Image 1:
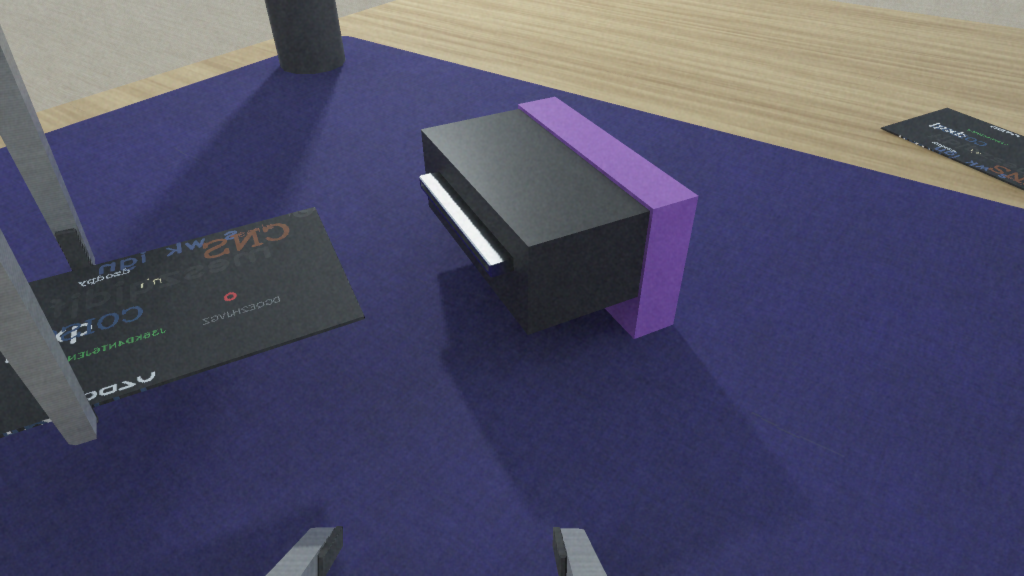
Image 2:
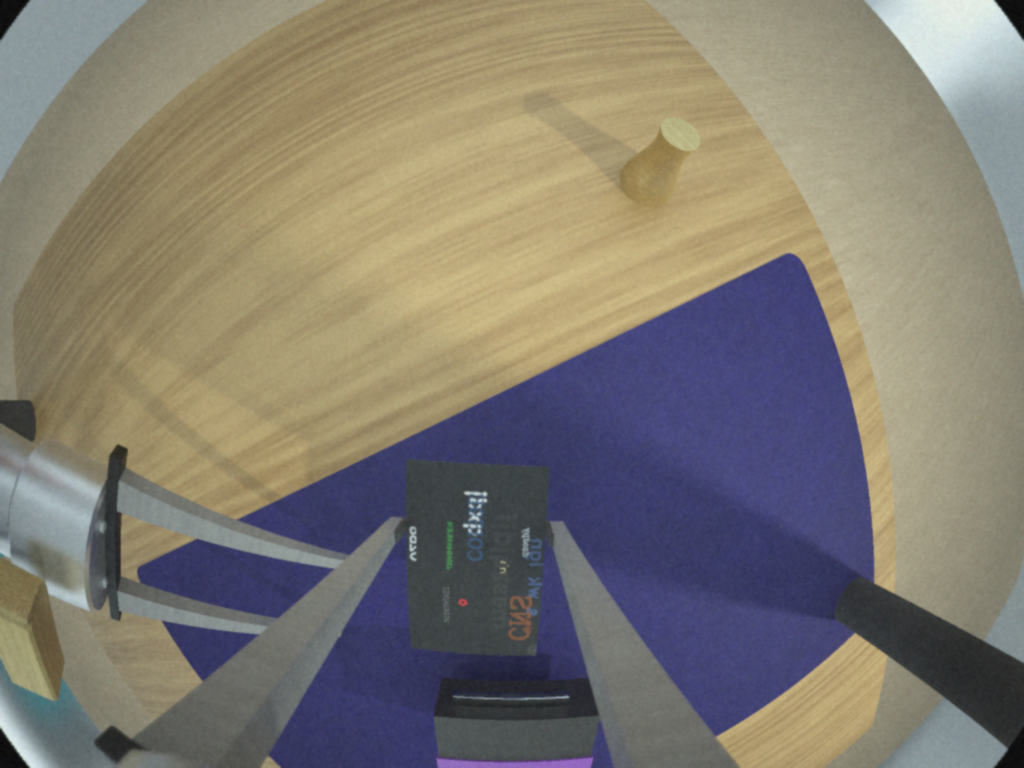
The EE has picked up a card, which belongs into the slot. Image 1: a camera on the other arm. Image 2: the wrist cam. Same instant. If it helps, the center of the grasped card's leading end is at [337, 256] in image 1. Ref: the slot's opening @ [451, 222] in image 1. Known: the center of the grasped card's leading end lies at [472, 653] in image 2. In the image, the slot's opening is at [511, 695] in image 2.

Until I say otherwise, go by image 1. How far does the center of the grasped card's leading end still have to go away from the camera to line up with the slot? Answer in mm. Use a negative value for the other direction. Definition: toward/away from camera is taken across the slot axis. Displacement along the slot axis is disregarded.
20.6

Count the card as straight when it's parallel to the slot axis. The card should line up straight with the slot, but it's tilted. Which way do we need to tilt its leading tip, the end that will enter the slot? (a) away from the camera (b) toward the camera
a

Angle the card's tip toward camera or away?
away

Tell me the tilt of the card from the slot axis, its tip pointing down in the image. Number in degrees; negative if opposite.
-1

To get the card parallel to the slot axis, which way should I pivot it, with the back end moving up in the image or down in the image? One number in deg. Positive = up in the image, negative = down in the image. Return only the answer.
1

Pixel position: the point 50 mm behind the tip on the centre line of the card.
[129, 317]

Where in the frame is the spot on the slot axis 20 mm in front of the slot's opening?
[389, 238]

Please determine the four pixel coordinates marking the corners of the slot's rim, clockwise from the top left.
[420, 181], [487, 265], [488, 271], [421, 186]

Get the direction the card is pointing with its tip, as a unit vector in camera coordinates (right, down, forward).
[0.90, -0.30, 0.31]

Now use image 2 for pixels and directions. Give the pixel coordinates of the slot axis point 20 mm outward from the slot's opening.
[512, 669]

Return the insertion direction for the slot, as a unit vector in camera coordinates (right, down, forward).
[-0.03, 1.00, -0.01]

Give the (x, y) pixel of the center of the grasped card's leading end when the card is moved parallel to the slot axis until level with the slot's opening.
[474, 709]

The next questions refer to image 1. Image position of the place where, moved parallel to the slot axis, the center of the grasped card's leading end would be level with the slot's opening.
[472, 220]
